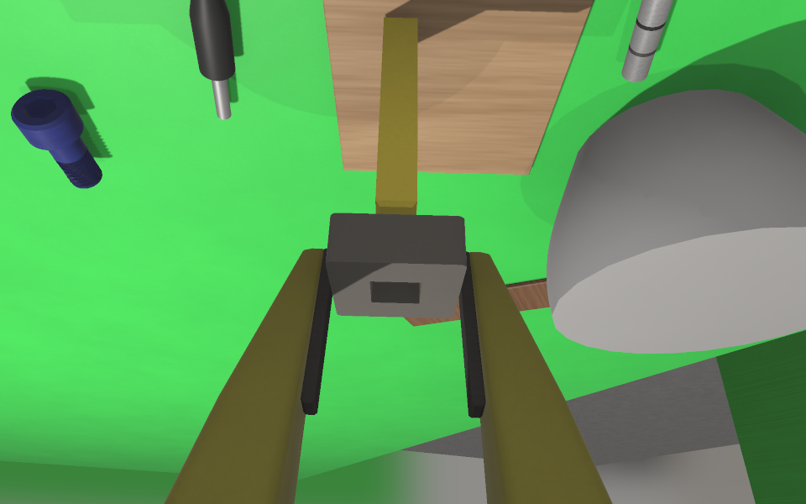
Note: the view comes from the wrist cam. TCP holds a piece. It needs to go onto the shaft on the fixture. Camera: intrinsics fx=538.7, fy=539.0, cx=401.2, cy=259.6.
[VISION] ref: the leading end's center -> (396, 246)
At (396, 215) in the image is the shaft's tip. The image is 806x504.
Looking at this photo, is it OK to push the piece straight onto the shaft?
Yes. It's lined up and straight, so push it straight on.
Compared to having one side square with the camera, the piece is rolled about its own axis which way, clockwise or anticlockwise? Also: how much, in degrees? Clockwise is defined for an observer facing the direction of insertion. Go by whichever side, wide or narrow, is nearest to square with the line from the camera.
0°
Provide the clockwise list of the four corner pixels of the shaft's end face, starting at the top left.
(379, 206), (412, 207), (411, 224), (380, 224)
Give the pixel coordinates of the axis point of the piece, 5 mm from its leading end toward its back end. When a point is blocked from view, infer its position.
(396, 270)
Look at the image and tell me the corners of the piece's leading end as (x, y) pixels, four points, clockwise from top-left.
(329, 211), (465, 215), (451, 275), (340, 272)
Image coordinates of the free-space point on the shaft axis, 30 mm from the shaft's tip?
(392, 364)
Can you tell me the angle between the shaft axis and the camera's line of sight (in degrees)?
57°
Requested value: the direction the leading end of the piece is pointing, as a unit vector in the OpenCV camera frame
[0.02, -0.88, 0.47]
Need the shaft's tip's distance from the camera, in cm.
10.6 cm
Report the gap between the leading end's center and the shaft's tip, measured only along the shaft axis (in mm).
7 mm
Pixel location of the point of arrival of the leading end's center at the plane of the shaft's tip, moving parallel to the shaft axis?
(397, 215)
